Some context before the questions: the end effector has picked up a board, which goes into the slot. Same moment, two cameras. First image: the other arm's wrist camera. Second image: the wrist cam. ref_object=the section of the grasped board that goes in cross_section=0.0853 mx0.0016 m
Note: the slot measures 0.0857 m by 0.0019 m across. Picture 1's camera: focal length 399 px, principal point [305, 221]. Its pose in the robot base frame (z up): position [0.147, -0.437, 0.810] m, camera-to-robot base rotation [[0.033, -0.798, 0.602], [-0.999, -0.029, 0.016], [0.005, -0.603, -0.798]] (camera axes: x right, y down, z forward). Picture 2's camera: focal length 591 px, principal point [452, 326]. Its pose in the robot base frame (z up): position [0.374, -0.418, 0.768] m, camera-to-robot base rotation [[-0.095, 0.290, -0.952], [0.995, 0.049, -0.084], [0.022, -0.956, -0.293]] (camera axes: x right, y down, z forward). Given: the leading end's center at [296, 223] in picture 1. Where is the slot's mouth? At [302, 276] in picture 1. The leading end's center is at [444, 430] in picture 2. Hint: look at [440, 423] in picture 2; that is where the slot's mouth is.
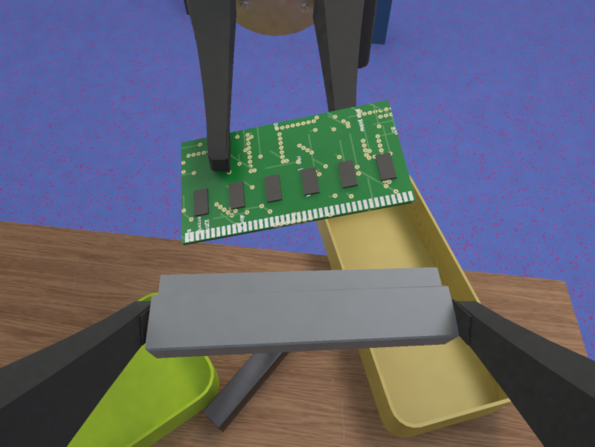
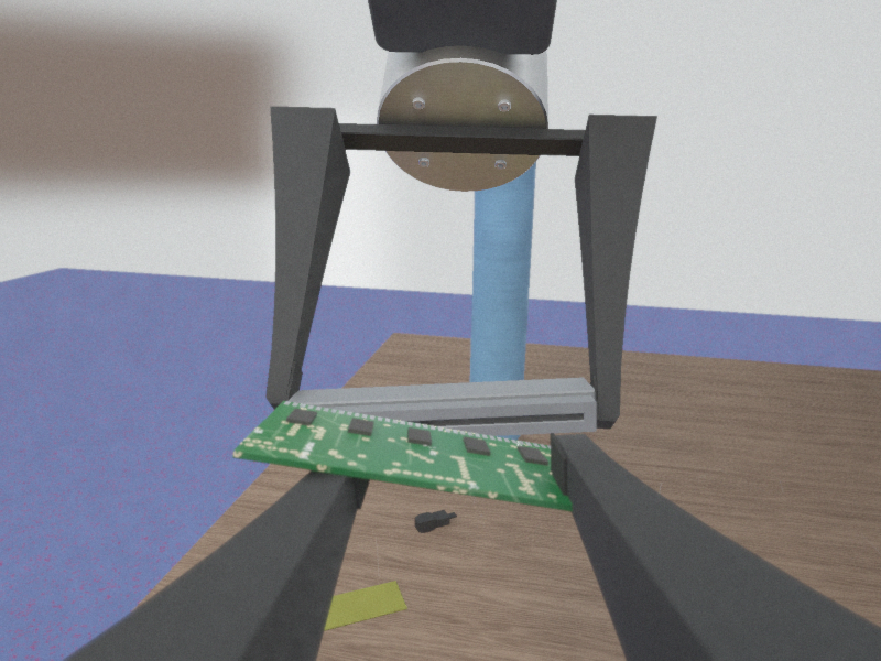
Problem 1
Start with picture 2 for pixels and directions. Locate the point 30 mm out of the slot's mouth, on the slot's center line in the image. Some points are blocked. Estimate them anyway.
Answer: [438, 462]

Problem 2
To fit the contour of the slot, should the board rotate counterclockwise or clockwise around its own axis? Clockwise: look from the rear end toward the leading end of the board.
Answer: counterclockwise

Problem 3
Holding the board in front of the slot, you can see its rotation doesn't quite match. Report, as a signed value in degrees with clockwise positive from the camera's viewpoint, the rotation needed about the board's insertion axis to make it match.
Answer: -14 degrees

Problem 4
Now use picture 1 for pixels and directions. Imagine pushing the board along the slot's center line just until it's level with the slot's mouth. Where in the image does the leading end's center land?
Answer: [299, 271]

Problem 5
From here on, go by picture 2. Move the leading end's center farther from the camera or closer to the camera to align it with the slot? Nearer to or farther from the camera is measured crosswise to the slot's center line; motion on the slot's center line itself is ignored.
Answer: farther

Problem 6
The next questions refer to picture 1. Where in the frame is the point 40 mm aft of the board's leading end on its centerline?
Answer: [284, 132]

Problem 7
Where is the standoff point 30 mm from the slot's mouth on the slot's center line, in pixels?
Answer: [298, 202]

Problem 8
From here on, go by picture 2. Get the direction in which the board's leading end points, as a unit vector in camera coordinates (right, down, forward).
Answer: [-0.08, -0.08, 0.99]

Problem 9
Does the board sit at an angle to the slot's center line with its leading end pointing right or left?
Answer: left

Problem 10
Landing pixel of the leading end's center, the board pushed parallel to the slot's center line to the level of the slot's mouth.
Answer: [444, 410]

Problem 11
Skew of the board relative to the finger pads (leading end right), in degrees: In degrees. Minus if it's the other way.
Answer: -4

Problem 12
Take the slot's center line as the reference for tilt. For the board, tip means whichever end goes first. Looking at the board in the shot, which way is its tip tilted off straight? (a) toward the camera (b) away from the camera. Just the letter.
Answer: b

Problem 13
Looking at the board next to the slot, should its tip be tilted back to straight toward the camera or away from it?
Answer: Its tip should be tilted back toward the camera.

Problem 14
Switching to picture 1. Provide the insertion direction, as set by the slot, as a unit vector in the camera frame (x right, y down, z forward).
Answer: [0.06, 0.87, -0.48]

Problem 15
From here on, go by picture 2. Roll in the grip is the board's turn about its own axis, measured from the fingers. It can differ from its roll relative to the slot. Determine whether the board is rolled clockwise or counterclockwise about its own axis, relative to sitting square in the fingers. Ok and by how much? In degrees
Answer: clockwise, 13°
